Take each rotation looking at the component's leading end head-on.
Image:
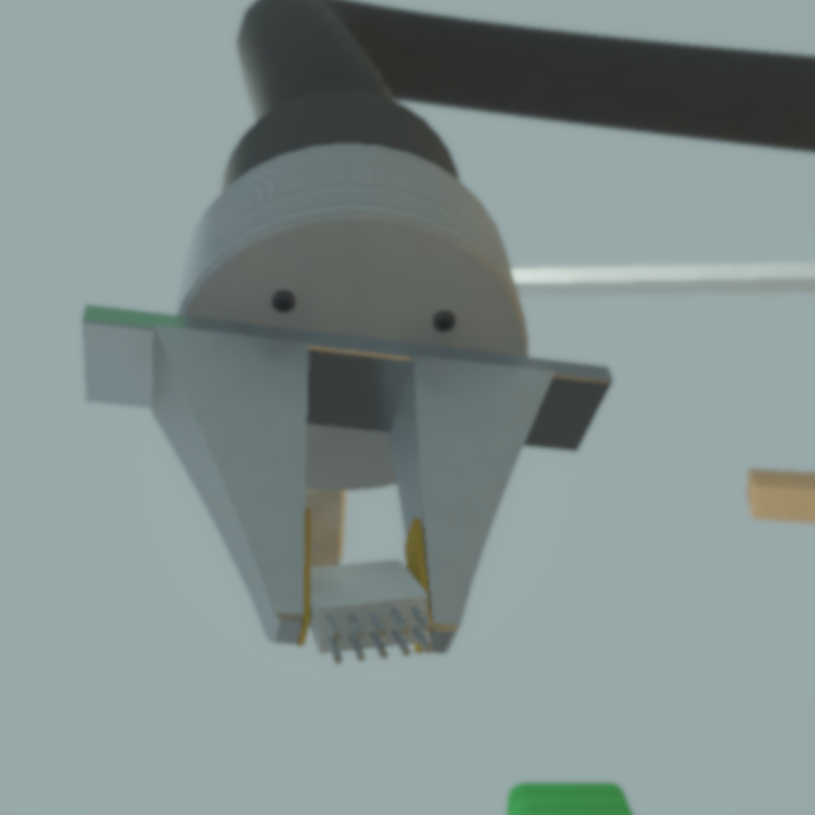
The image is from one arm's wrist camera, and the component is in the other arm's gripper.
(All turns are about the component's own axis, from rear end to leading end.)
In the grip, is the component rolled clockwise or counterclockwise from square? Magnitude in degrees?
counterclockwise, 10 degrees
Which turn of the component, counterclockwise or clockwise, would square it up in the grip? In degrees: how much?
clockwise, 10 degrees
